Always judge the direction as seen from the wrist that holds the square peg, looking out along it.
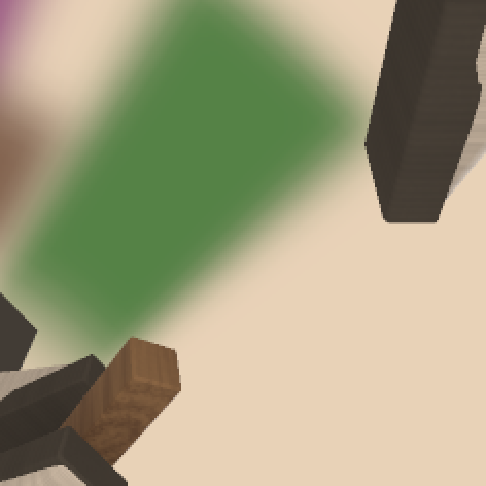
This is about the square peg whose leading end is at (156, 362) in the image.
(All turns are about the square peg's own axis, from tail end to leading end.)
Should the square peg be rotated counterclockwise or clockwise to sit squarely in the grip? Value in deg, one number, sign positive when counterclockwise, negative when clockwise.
15

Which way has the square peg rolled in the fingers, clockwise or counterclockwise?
clockwise
